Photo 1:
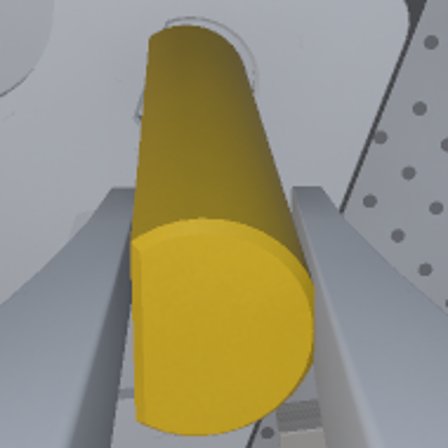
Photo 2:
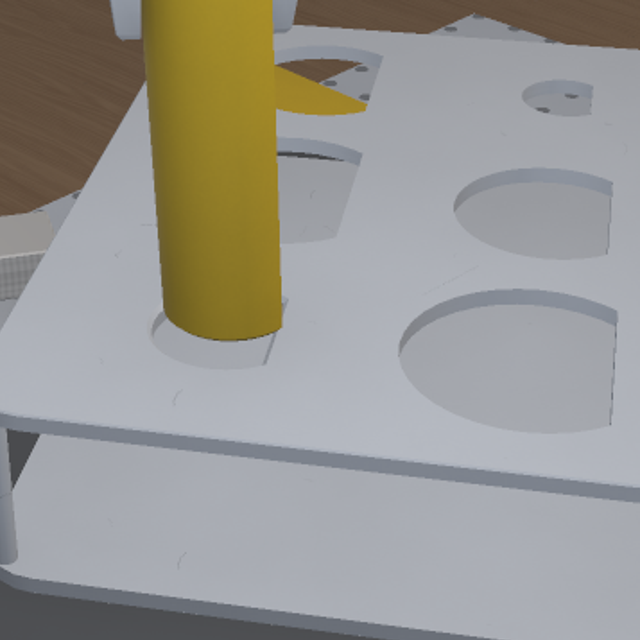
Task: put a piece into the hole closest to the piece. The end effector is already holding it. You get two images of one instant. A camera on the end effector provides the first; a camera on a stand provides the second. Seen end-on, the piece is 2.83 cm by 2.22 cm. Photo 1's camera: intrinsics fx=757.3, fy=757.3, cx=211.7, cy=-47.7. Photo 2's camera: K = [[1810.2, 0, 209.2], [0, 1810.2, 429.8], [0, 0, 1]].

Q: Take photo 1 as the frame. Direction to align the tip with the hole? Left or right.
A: Right

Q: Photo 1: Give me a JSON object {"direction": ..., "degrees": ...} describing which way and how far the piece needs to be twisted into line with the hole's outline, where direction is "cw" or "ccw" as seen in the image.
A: {"direction": "cw", "degrees": 19}

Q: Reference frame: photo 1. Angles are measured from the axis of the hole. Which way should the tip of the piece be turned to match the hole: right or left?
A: Right

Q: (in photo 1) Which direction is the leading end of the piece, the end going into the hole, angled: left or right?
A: left

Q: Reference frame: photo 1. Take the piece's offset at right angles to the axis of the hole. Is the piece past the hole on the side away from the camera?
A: No
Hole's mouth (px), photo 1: (190, 83)
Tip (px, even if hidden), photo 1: (185, 83)
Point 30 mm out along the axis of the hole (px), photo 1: (189, 134)
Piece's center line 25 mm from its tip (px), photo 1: (188, 125)
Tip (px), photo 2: (234, 306)
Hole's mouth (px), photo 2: (227, 325)
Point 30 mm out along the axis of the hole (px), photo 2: (226, 193)
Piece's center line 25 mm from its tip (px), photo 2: (228, 195)
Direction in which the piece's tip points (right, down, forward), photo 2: [0.05, 0.82, 0.58]
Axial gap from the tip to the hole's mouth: 5.7 mm
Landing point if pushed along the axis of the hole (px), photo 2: (234, 330)
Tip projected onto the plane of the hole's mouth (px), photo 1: (186, 75)

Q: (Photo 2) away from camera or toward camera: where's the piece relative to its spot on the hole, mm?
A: toward camera, 2.0 mm

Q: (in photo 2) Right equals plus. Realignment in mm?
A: -1.3 mm

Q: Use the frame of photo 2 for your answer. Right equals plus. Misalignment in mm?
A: 1.3 mm
